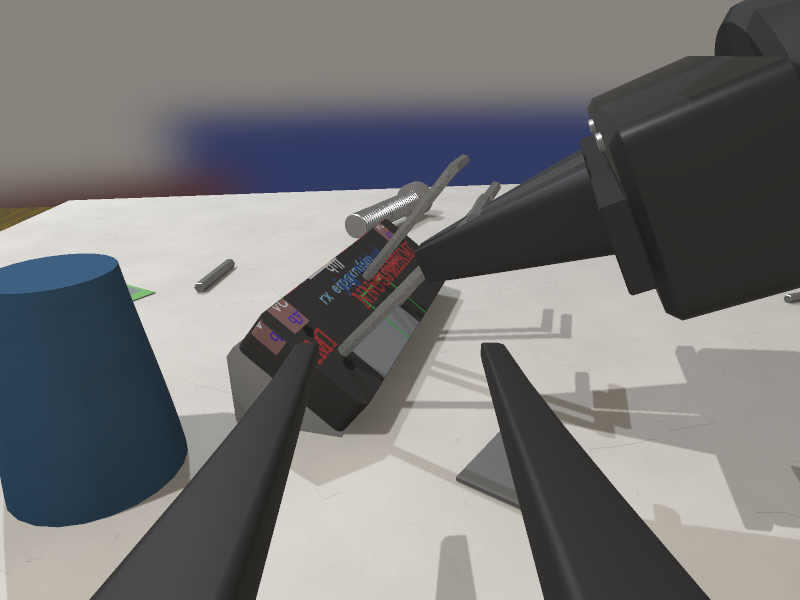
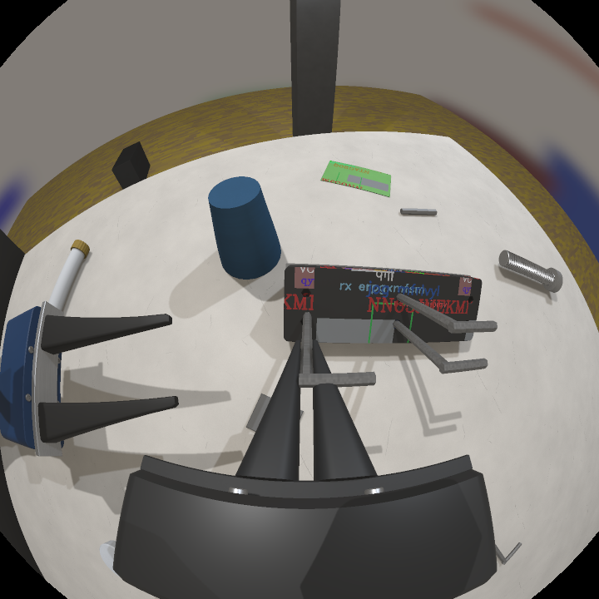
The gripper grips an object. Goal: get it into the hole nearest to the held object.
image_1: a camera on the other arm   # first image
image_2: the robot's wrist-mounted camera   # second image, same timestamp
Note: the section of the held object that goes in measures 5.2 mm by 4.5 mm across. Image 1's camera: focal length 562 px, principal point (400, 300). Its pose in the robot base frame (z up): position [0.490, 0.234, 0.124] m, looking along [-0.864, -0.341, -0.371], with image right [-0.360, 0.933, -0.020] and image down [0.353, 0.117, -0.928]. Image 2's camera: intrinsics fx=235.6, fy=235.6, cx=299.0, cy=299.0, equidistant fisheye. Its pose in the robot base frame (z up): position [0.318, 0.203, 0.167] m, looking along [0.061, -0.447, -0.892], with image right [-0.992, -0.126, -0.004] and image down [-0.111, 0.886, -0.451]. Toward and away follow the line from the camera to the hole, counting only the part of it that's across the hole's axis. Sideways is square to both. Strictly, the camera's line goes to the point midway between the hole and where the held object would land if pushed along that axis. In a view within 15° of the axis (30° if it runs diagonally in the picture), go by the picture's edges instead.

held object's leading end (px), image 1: (342, 351)
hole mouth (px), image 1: (350, 364)
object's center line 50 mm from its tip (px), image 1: (428, 265)
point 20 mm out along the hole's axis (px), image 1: (379, 329)
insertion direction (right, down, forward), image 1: [-0.58, 0.67, 0.46]
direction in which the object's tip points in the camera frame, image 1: [-0.63, 0.63, 0.46]
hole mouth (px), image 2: (305, 322)
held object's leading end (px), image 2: (307, 315)
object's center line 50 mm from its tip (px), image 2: (306, 351)
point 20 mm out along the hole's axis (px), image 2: (304, 332)
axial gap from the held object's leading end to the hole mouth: 1 mm
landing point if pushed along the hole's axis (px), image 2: (307, 314)
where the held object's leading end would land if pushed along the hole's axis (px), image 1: (340, 353)
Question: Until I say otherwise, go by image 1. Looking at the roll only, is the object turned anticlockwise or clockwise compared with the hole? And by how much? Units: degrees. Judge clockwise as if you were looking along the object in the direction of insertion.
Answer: Can't tell exactly from this view: probably between 21 degrees clockwise and 8 degrees anticlockwise. A closer look or another angle would help.
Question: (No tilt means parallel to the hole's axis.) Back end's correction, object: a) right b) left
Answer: b
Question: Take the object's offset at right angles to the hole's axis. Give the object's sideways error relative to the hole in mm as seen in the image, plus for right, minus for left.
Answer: -5 mm
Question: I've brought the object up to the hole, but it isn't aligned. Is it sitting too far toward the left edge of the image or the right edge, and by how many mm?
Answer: The left edge, 5 mm
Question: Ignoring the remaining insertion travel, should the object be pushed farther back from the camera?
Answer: No.
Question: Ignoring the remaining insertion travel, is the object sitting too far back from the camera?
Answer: Yes.
